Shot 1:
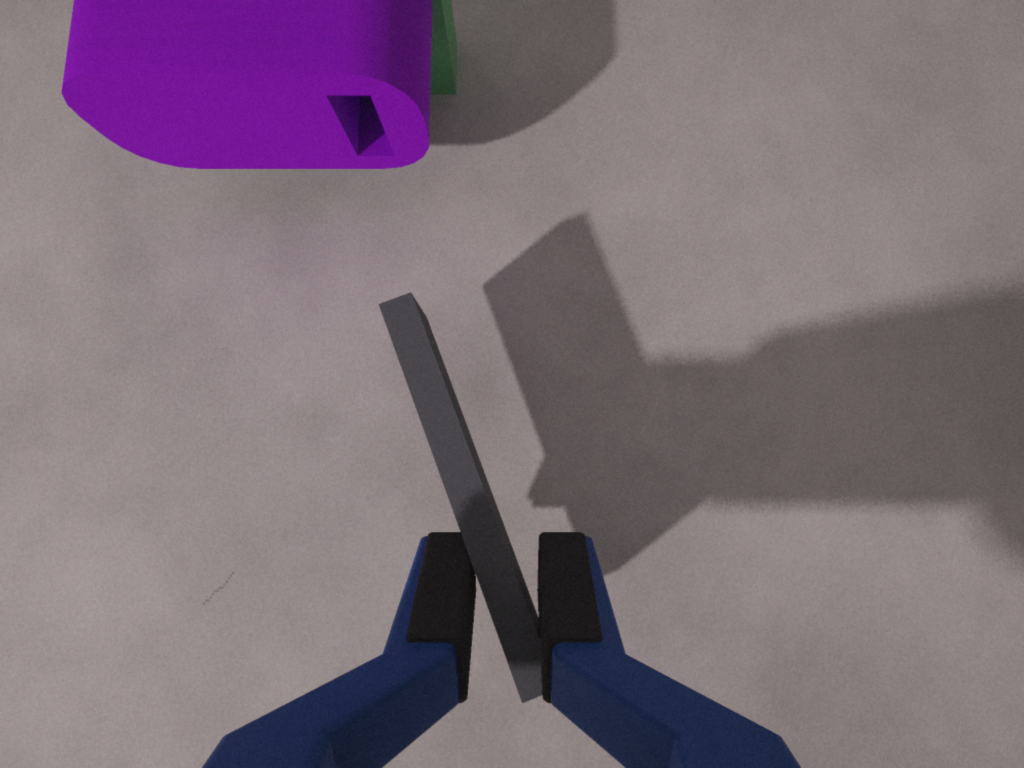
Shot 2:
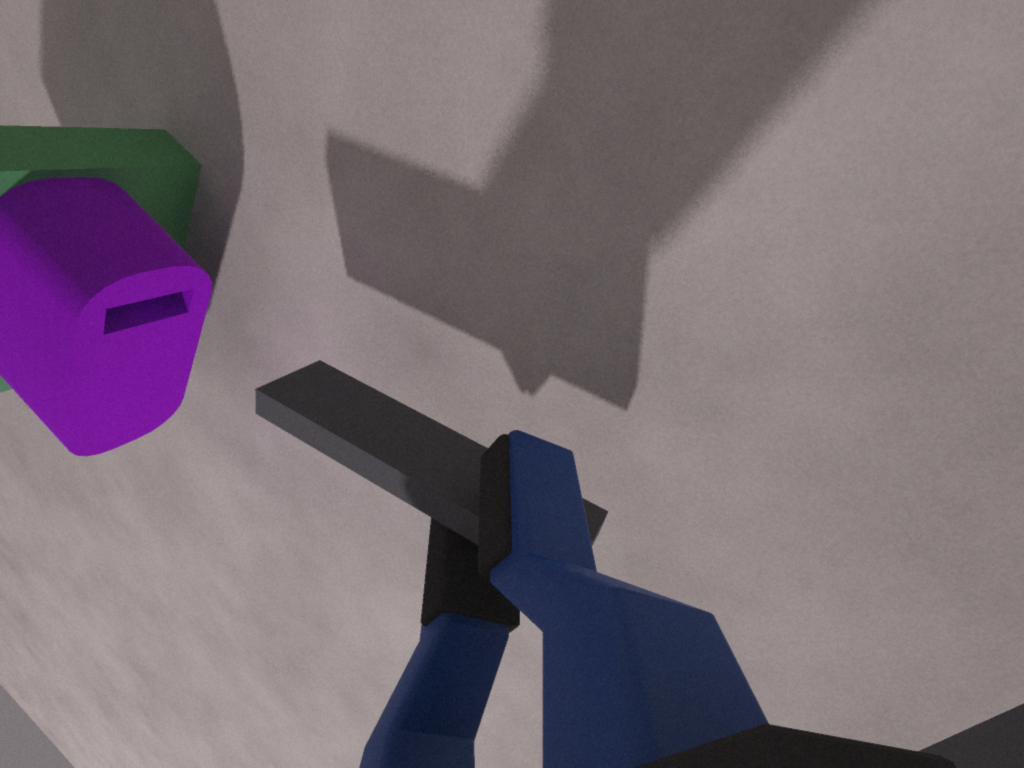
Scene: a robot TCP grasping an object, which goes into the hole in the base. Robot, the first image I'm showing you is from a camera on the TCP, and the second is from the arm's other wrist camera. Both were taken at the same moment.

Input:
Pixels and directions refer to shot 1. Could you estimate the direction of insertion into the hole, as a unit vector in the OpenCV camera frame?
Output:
[0.00, -0.99, 0.15]

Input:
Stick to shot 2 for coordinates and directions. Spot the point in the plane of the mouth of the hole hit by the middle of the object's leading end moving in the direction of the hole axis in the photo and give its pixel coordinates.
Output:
(184, 279)

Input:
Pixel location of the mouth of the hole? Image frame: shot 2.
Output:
(150, 310)

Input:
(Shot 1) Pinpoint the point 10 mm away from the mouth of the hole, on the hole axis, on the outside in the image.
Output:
(361, 172)

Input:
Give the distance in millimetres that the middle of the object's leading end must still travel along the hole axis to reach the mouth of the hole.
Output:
37.8 mm

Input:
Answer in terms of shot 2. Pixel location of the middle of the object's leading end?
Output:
(288, 385)

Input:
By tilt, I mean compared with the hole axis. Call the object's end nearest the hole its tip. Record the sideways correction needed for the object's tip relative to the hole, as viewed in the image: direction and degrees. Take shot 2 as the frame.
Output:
Right, 12°

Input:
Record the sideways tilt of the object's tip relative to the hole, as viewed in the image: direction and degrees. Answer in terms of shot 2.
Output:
Left, 12°

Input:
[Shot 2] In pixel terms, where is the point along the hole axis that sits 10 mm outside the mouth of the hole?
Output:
(177, 338)

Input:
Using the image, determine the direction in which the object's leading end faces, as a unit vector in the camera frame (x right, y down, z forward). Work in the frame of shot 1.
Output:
[-0.36, -0.93, 0.12]

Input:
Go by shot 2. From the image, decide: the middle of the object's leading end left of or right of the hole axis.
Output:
Right

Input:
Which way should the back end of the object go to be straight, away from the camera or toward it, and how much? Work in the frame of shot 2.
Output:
Away from the camera, 17 degrees.

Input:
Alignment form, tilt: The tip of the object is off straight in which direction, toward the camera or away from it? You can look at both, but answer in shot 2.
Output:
The tip is off straight by 17° away from the camera.

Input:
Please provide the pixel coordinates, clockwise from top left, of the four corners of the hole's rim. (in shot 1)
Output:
(326, 95), (370, 95), (394, 156), (357, 156)

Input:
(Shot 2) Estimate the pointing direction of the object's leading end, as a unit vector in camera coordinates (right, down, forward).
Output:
[-0.86, -0.41, 0.29]

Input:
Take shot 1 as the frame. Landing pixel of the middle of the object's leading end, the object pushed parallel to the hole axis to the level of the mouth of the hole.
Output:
(409, 147)

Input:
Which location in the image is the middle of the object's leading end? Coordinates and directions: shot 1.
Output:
(404, 310)

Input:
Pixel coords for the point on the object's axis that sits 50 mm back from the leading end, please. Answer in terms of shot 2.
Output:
(465, 483)

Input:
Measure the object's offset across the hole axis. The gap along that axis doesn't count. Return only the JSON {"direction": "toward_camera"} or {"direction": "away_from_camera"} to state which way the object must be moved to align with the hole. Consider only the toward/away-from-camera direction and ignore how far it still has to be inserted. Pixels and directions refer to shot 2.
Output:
{"direction": "away_from_camera"}

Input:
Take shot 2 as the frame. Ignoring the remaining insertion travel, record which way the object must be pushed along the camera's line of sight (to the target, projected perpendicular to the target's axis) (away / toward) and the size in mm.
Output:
Away, 2.8 mm

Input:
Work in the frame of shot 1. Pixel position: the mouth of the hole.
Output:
(363, 128)

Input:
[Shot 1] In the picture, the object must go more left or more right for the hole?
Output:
More left

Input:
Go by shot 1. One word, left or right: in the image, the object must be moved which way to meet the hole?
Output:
left
